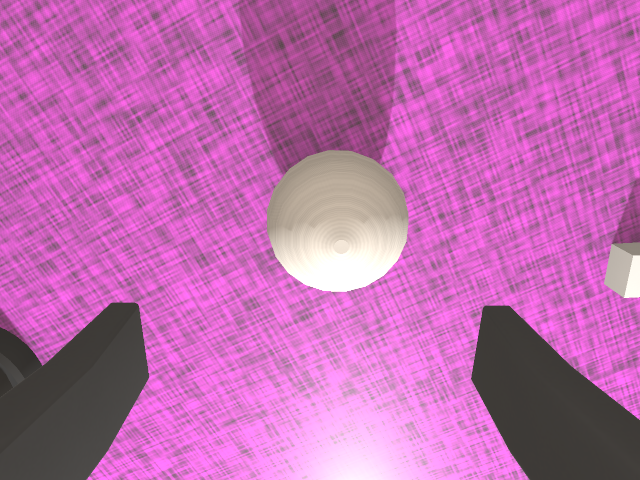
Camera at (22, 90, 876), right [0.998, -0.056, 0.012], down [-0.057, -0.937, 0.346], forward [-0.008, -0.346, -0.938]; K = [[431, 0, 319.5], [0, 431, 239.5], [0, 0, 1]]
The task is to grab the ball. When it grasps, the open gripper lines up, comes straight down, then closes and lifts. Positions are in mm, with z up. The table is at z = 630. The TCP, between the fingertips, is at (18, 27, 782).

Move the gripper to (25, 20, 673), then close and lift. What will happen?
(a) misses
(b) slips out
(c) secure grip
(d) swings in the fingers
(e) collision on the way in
c

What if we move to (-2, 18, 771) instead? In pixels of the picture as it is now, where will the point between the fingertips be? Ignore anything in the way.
(245, 352)

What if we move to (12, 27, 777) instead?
(291, 333)
